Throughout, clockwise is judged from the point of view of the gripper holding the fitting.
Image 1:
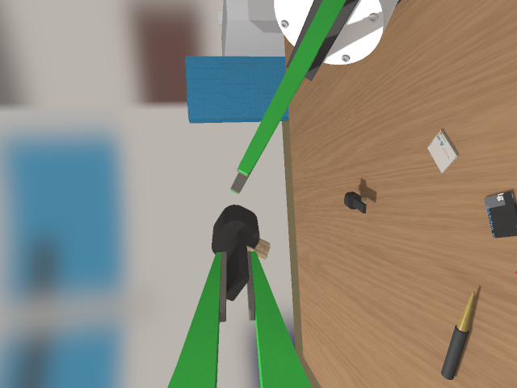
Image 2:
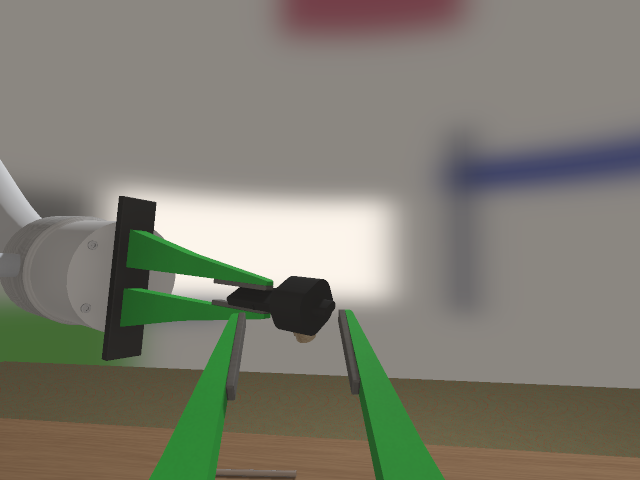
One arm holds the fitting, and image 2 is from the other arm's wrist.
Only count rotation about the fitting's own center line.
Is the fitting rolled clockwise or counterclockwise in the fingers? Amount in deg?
31 degrees clockwise
